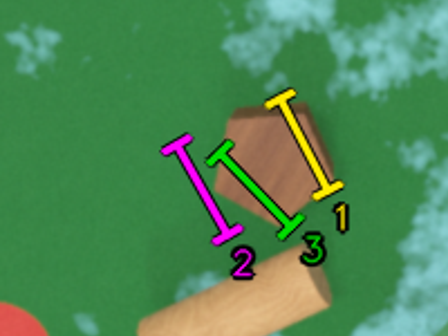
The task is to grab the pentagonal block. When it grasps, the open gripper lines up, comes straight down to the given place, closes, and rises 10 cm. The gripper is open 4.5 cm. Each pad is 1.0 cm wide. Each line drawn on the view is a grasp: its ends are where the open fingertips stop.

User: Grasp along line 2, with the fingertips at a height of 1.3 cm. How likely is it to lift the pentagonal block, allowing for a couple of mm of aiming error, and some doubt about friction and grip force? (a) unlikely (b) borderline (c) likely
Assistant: a
